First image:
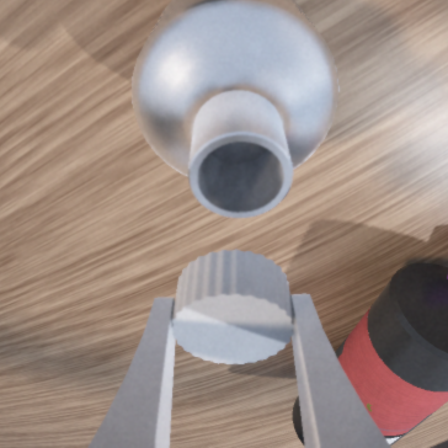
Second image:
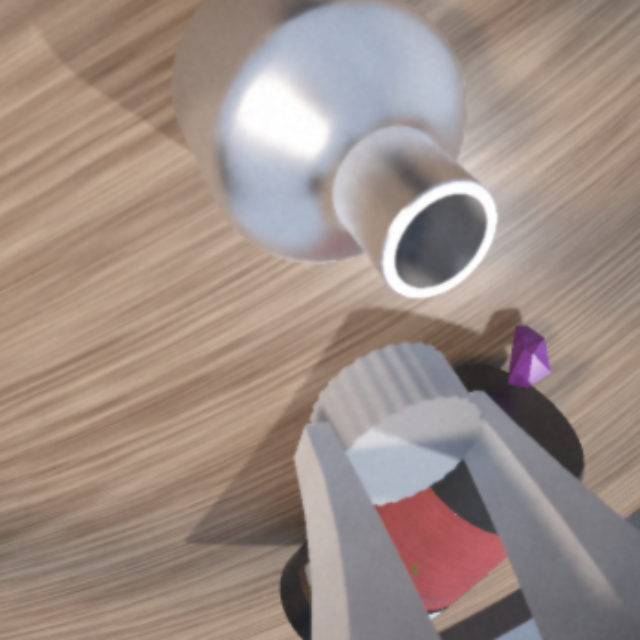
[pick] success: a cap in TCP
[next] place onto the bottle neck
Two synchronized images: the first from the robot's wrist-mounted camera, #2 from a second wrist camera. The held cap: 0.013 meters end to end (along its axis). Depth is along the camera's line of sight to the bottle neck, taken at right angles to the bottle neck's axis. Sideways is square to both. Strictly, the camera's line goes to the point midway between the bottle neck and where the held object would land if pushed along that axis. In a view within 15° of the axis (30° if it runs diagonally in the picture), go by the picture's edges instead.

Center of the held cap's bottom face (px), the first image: (233, 289)
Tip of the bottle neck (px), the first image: (240, 179)
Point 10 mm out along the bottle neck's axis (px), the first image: (242, 211)
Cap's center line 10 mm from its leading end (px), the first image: (232, 322)
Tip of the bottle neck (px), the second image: (442, 242)
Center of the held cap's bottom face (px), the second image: (381, 399)
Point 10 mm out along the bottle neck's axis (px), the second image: (476, 282)
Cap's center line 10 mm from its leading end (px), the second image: (402, 441)
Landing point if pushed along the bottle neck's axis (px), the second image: (379, 397)
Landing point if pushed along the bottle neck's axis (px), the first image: (233, 286)

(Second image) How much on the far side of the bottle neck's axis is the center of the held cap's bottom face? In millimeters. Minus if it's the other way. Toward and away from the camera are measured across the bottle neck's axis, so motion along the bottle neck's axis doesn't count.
22

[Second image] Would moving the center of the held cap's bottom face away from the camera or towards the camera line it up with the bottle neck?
Towards

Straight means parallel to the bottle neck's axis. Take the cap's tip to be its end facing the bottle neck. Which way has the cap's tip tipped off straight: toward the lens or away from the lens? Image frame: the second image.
Away from the lens, by 3°.

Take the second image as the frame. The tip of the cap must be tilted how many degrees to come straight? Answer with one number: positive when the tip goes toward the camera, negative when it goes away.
+3°

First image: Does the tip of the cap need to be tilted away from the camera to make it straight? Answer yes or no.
no
